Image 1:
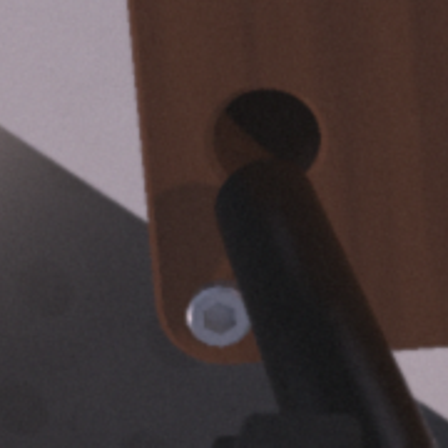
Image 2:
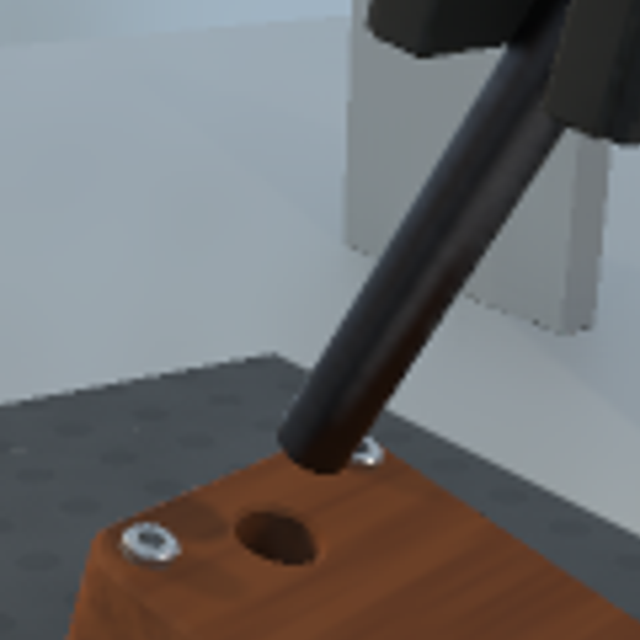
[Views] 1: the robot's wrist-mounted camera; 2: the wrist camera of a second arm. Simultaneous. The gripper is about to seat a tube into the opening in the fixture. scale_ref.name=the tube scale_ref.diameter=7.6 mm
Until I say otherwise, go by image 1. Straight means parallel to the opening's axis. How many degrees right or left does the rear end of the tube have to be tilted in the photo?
14° left.
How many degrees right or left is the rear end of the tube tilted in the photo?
14° right.
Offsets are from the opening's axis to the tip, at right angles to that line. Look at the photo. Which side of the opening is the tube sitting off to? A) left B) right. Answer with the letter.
B
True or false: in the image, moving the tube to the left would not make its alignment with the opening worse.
True
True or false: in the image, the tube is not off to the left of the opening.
True
